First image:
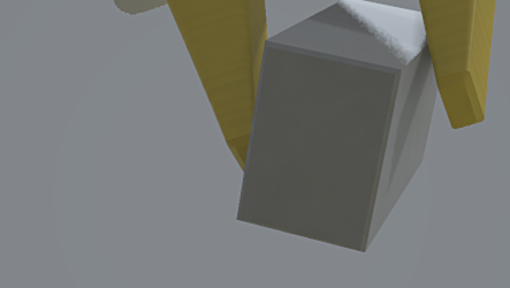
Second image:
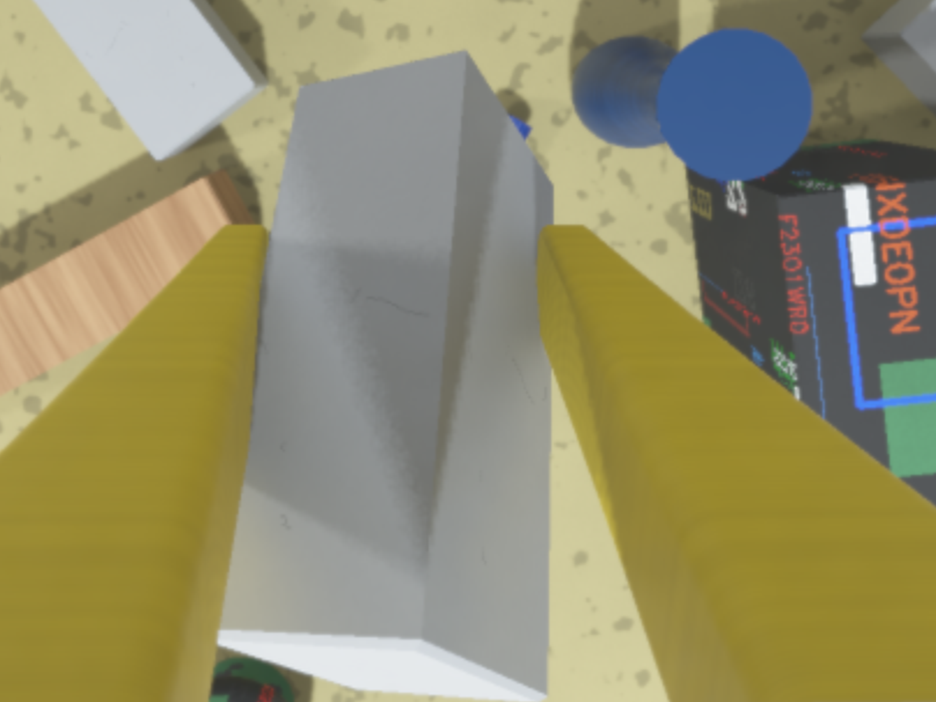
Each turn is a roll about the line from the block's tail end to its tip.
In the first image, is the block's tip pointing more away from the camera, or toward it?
toward

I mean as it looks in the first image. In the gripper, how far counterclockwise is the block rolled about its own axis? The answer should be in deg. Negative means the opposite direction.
-28

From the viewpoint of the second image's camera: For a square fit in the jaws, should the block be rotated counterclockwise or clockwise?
clockwise

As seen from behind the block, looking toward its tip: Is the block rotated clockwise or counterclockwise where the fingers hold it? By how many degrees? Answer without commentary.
counterclockwise, 28°

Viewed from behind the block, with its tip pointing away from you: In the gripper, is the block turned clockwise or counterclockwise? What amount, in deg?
counterclockwise, 28°
